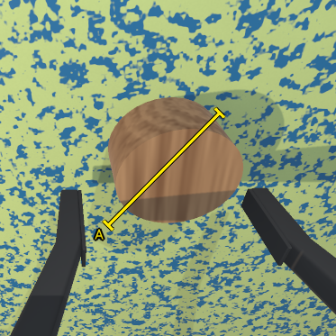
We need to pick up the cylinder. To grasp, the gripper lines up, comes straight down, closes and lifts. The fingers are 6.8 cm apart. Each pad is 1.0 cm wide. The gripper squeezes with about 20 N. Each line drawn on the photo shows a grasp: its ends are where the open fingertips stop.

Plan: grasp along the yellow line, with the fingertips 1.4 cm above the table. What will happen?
It's held firmly, and lifts cleanly.
